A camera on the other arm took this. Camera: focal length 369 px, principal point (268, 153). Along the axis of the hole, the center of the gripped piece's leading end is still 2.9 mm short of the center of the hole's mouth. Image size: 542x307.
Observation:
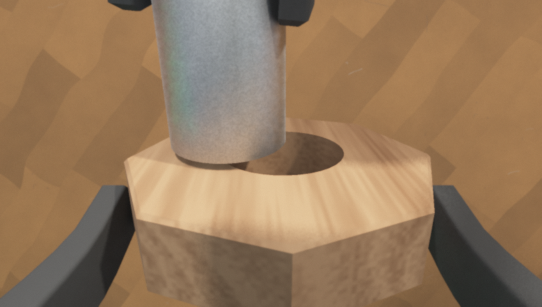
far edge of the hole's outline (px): (277, 131)

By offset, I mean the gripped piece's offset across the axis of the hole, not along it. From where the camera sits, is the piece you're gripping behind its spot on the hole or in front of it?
Behind

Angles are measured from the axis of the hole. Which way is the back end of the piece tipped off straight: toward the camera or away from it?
The back end is tipped toward the camera.

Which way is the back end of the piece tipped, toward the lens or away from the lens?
Toward the lens
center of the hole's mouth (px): (281, 150)
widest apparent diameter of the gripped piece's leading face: 115 px
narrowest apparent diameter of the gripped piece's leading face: 43 px
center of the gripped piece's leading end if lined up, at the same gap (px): (281, 140)
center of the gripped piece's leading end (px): (228, 139)
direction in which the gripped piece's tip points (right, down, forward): [0.02, 0.91, 0.41]
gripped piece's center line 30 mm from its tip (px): (221, 24)
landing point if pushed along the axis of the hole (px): (229, 148)
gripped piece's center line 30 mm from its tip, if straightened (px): (223, 24)

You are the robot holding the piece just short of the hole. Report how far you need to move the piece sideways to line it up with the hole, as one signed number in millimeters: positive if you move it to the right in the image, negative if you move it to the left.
+14.6 mm

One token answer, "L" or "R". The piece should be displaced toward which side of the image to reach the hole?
R
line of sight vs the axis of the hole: 69 degrees
